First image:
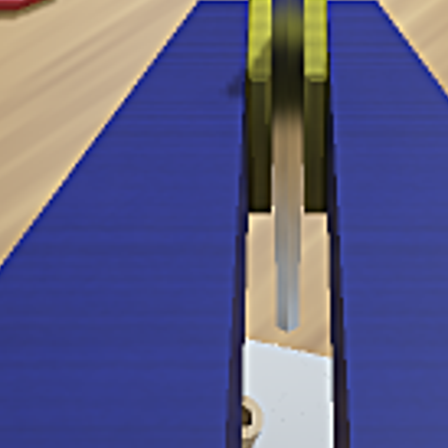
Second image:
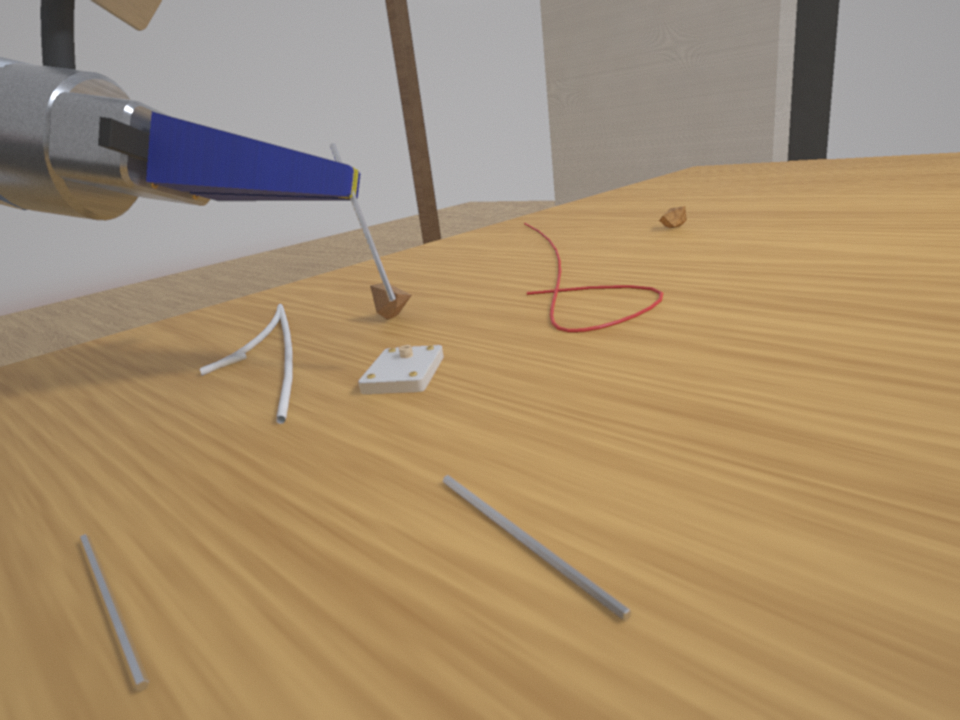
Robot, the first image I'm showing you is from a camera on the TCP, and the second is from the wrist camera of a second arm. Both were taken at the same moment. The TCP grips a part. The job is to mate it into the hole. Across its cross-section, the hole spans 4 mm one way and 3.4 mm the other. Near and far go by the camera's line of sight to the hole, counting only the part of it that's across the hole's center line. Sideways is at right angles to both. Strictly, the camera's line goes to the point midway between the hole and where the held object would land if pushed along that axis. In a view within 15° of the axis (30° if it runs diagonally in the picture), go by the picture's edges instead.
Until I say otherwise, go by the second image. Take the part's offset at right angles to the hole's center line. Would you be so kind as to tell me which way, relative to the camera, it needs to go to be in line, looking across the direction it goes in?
Toward the camera

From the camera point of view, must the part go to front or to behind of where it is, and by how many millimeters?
To front, 1 mm

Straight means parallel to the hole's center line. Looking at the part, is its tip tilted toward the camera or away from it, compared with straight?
toward

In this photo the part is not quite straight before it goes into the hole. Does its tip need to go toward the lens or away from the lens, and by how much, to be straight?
Away from the lens, 19°

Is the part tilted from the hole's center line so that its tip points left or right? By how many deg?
Right, 11°

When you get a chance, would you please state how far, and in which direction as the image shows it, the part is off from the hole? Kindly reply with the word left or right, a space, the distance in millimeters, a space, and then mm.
left 2 mm

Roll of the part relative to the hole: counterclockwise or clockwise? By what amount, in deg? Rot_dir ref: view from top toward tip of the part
Hard to tell from this view: probably between 2° clockwise and 34° counterclockwise. A closer look or another angle would help.

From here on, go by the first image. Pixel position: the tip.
(287, 320)

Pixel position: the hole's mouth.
(239, 415)

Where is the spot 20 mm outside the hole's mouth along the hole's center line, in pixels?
(278, 331)

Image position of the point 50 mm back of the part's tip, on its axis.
(287, 140)

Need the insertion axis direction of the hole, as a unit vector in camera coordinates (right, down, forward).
[-0.26, 0.71, 0.65]

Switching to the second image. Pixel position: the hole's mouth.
(405, 347)

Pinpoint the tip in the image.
(392, 300)

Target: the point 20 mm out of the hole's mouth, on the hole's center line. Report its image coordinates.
(398, 310)

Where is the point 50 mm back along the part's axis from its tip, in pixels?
(355, 204)

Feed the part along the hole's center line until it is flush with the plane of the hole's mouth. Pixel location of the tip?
(401, 347)

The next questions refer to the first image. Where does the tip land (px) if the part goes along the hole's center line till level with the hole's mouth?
(237, 429)

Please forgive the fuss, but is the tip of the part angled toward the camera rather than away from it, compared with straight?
No

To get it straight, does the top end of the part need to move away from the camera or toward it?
Away
